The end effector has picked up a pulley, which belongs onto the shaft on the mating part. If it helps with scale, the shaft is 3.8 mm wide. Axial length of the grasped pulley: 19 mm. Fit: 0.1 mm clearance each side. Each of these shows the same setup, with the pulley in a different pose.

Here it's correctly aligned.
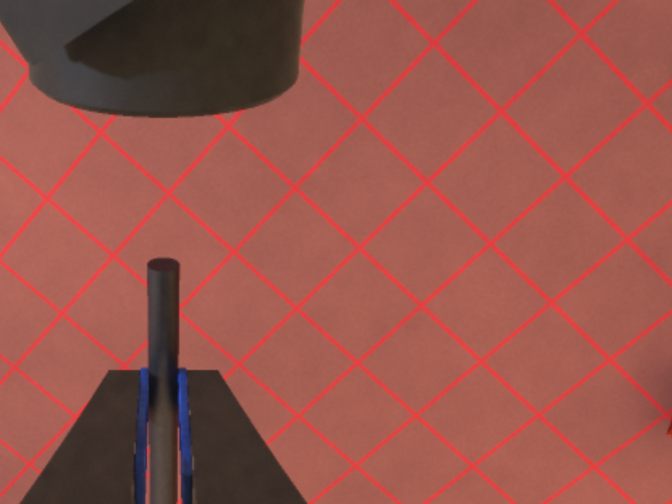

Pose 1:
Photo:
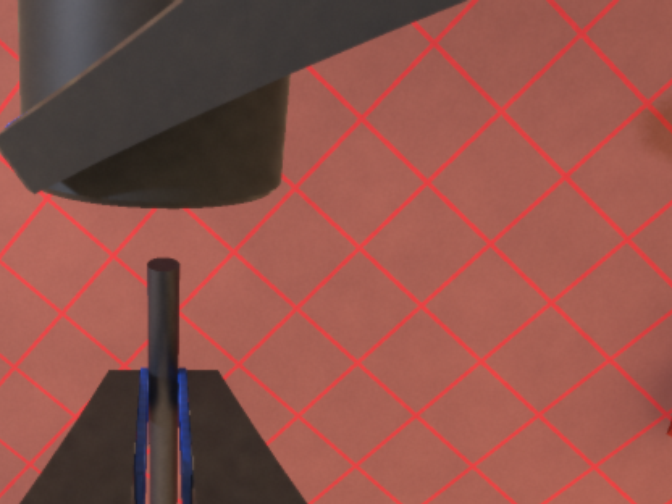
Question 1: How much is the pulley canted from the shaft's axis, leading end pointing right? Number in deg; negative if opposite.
-2

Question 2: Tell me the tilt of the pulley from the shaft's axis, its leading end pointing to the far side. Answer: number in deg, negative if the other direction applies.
-10

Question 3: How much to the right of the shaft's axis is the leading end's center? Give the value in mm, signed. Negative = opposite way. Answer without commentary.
-1.3

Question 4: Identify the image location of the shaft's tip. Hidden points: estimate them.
[163, 264]

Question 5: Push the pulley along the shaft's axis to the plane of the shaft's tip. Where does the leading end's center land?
[152, 273]

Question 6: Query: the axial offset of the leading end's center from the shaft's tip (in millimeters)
11.1
